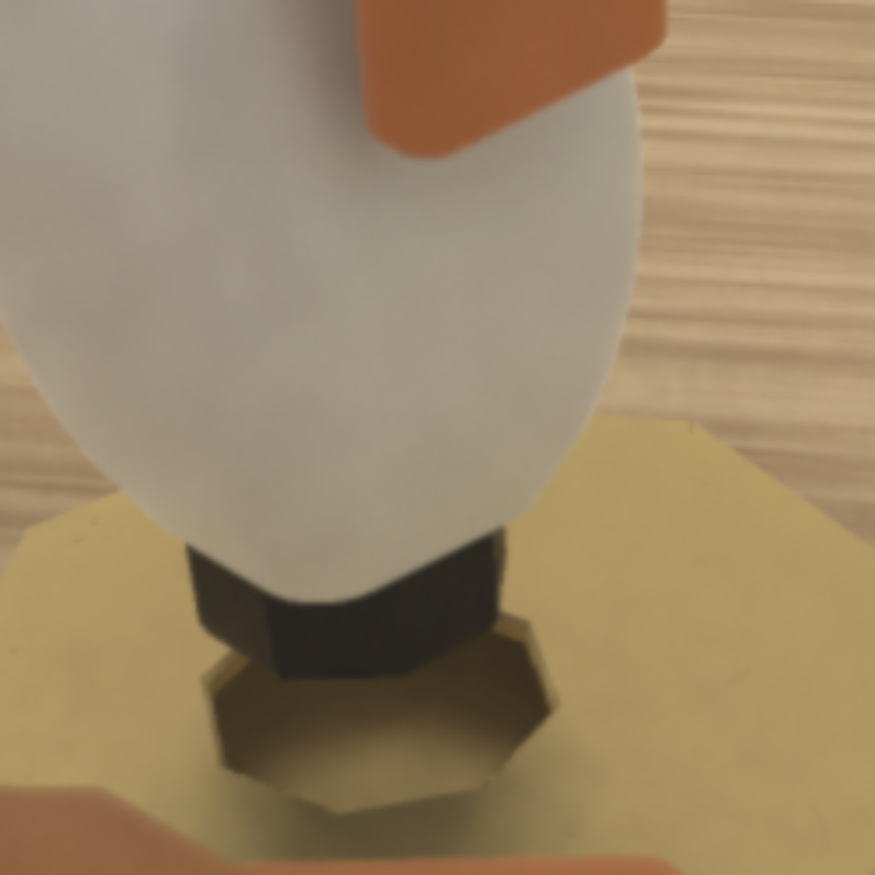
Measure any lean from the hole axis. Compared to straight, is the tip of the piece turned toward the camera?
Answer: Yes
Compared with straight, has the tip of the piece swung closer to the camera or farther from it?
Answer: closer
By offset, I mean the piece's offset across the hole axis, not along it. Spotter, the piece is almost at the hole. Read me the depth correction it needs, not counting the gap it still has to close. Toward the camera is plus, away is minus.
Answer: +2.5 mm
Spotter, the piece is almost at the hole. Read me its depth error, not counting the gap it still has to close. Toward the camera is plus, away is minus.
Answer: -2.5 mm
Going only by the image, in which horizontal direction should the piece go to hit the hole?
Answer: Rightward
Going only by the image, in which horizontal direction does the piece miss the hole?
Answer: Leftward
